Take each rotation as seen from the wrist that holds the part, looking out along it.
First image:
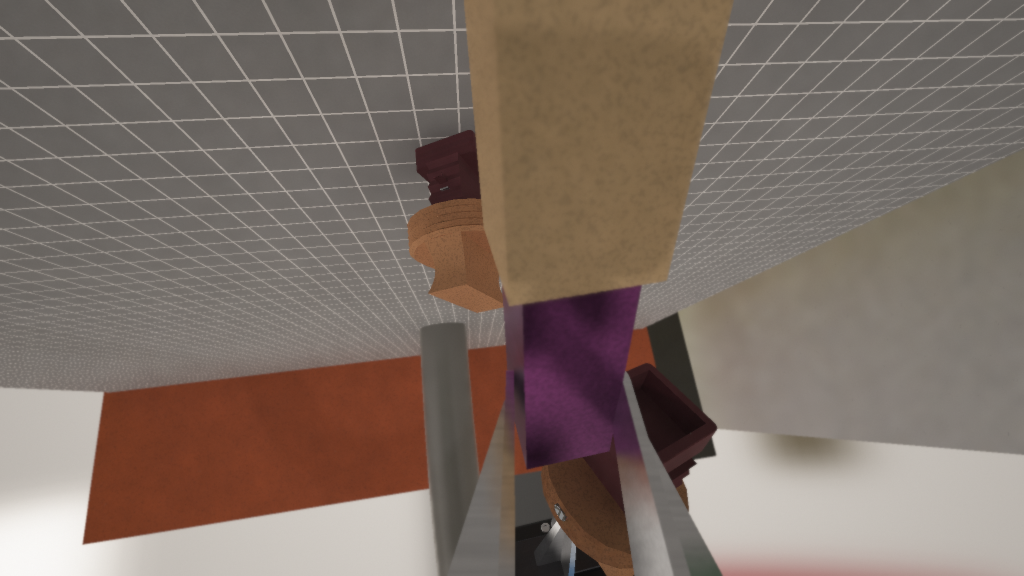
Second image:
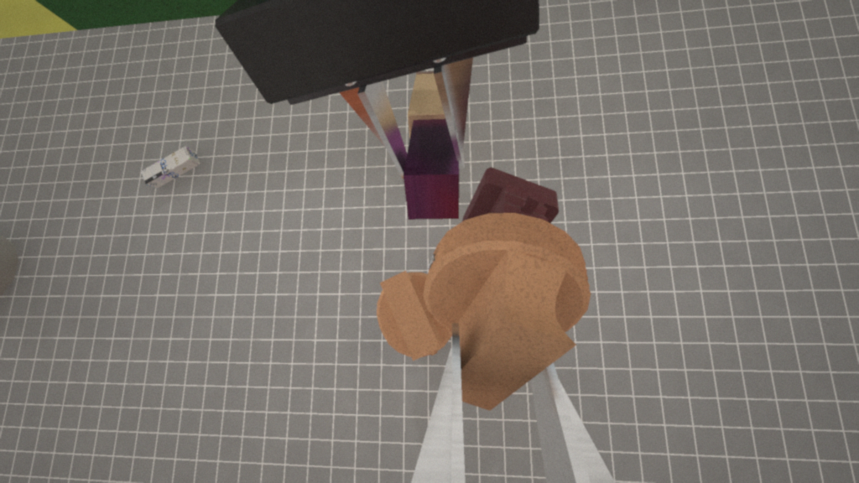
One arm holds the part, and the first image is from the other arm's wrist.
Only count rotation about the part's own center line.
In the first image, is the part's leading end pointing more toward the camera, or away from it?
toward
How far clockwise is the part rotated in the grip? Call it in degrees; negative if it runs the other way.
18.9
